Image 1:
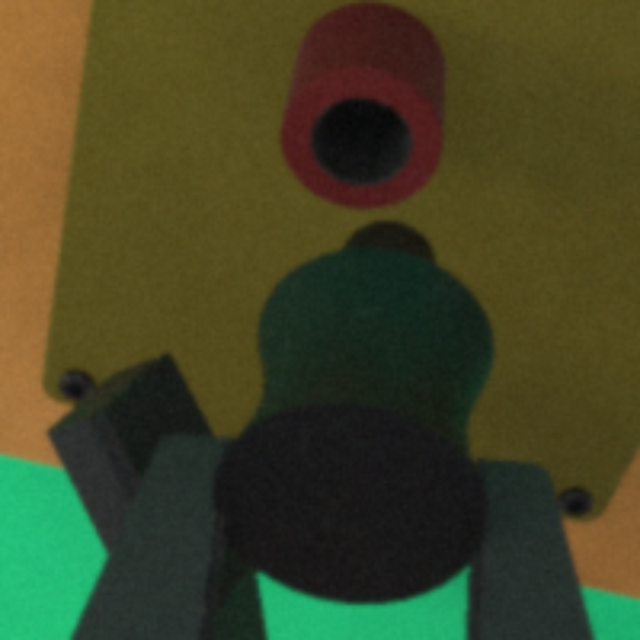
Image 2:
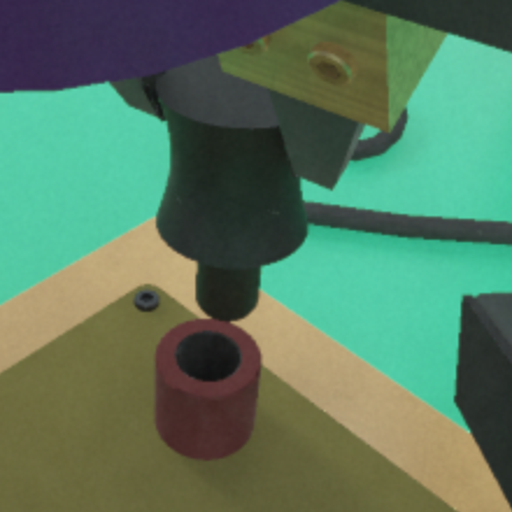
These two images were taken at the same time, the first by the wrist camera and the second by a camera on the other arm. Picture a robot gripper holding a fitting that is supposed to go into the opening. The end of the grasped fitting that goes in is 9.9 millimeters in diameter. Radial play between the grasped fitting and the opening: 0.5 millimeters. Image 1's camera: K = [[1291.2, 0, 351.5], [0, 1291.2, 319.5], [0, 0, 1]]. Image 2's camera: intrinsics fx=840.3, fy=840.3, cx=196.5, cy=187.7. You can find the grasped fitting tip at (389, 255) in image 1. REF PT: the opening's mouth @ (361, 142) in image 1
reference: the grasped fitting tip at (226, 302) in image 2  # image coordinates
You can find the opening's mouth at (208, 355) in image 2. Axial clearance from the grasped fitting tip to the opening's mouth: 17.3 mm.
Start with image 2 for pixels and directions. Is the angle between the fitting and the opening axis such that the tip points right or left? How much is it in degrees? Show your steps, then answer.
Tip at (226, 302)
30 mm back along its center line: (237, 135)
If it were straight, that would be at (239, 142)
The difference has a component of 2.1 px left
At about 7.41 px/mm, that's 2.1 / 7.41 = 0.3 mm
Its tail end leans asin(0.3 / 30) = 1° that way, so its tip points right
Answer: right, 1°
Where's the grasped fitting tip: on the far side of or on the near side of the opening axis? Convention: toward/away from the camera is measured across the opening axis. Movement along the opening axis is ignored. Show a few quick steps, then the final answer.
Image 2: tip at (226, 302), opening at (208, 355)
Image 1: tip at (389, 255), opening at (361, 142)
Let g be the gap along the axis, d the offset away from image 2's camera, and s the offset to the right in image 2
s ≈ 2.3 mm
In image 2 it looks 8.2 mm out along the axis: 0.67 g + 0.74 d - 0.01 s = 8.2
In image 1 it looks 11.1 mm out along the axis: 0.52 g - 0.72 d - 0.47 s = 11.1
Solving: g = 17.2 mm, d = -4.5 mm
Answer: near side
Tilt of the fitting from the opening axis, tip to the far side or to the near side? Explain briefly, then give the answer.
If it were straight, the fitting would be seen about 45° from end-on
It's seen about 49° from end-on
Its tail end leans 49 - 45 = 4° to the far side, so its tip points to the near side
Answer: near side
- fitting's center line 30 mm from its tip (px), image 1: (358, 448)
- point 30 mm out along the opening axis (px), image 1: (339, 307)
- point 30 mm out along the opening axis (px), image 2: (217, 220)
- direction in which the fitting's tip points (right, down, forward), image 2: [-0.03, 0.83, 0.55]
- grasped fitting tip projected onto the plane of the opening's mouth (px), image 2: (220, 376)
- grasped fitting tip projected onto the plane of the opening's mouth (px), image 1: (397, 166)
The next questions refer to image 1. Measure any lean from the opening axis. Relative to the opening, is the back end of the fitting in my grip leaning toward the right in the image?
No
